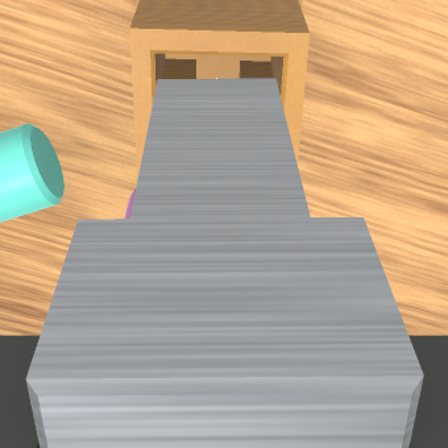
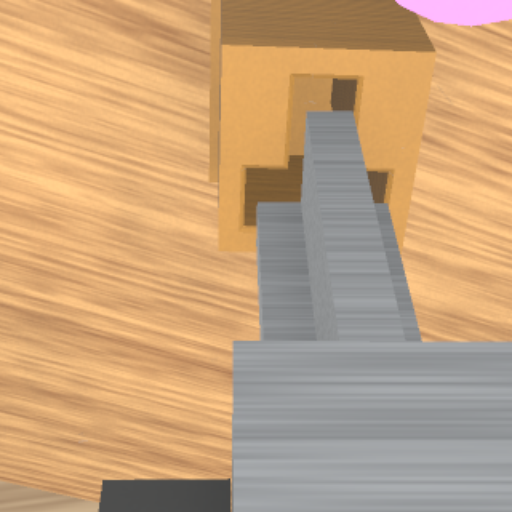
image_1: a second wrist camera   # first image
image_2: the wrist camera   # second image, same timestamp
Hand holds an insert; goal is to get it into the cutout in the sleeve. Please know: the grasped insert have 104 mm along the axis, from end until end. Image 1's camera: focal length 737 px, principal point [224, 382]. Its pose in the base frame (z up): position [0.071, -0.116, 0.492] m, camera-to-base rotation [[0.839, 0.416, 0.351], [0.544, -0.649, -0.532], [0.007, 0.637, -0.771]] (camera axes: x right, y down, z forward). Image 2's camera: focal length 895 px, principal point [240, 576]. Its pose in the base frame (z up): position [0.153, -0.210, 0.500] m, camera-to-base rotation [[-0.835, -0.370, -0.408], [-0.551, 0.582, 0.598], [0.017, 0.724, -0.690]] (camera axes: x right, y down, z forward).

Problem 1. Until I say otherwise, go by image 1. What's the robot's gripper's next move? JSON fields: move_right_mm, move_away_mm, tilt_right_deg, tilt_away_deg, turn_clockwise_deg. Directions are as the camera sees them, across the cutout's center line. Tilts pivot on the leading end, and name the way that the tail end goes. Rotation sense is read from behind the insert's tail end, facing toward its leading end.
{"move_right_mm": 0.2, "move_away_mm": 0.0, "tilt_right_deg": 0, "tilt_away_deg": 2, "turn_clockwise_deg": 2}
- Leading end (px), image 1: [217, 137]
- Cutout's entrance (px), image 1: [218, 120]
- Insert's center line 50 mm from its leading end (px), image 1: [219, 251]
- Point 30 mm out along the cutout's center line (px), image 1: [218, 179]
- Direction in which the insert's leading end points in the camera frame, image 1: [-0.01, -0.61, 0.79]
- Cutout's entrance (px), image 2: [318, 159]
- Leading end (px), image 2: [324, 181]
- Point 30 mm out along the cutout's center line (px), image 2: [333, 235]
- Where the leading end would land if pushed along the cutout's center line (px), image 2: [319, 159]
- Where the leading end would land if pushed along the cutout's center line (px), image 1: [217, 120]
